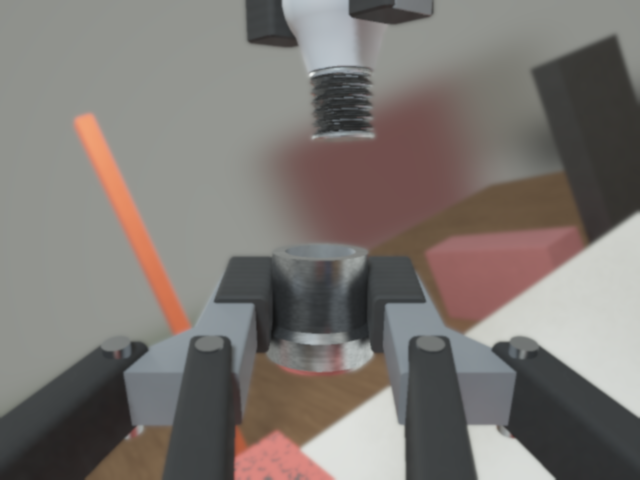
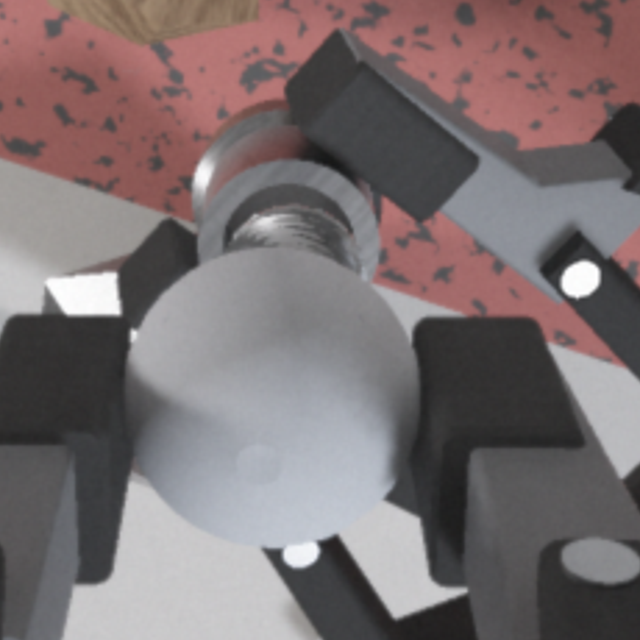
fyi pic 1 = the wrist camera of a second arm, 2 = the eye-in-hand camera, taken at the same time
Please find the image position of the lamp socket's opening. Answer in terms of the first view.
(320, 251)
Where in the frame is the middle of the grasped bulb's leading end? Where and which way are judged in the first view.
(343, 139)
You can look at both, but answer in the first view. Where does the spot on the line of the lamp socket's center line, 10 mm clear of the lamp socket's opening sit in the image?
(320, 204)
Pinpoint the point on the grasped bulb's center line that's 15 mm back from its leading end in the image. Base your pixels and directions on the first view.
(340, 67)
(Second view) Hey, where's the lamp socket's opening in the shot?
(288, 247)
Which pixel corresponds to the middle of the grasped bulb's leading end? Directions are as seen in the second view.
(294, 269)
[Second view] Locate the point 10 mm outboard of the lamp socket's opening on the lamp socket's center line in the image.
(289, 278)
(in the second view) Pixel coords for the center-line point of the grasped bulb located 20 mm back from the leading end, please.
(279, 351)
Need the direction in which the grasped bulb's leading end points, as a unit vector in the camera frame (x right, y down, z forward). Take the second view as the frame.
[0.09, -0.34, 0.94]
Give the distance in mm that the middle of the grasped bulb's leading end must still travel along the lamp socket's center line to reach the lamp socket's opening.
23.6 mm
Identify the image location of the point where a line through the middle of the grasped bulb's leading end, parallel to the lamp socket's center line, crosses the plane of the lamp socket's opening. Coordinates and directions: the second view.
(292, 195)
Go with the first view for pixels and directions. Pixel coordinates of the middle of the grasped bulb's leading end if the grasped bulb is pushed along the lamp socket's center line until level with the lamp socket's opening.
(342, 248)
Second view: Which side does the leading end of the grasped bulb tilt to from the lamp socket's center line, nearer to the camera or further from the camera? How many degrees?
0 degrees
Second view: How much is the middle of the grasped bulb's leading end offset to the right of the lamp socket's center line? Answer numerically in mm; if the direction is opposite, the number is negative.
+0.6
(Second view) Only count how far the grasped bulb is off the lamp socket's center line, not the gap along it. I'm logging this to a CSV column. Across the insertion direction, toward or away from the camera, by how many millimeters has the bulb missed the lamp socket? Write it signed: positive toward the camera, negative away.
6.1
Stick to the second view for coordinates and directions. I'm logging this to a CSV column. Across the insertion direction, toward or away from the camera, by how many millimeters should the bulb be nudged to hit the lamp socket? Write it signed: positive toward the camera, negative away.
-6.1
